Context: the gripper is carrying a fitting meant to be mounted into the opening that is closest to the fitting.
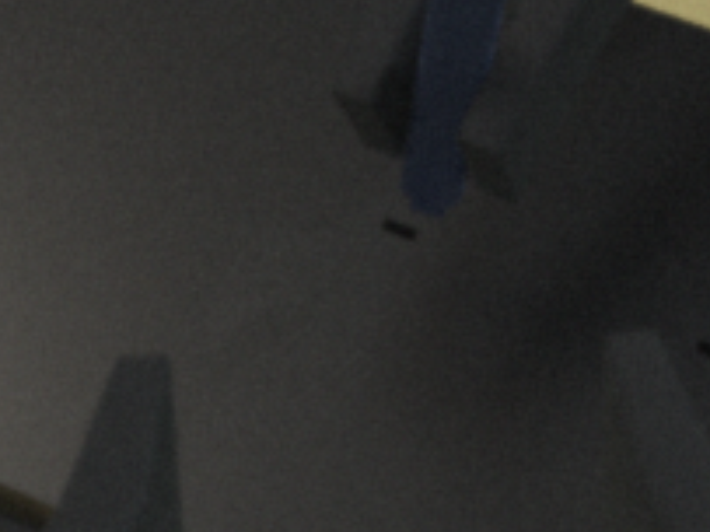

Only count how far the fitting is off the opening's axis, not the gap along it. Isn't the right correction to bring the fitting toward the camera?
No
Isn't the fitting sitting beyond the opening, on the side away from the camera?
No
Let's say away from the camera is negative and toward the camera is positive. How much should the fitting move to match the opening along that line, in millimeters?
-3 mm
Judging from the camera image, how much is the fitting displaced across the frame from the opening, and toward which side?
4 mm toward the right
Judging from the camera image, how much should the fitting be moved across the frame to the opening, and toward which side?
4 mm toward the left
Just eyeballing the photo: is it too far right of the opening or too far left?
It's too far right.
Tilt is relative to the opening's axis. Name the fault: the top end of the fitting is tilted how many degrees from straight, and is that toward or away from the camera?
4 degrees toward the camera
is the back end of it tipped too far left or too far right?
right
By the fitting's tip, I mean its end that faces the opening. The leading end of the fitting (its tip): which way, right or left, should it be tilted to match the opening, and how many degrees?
Right, 7°
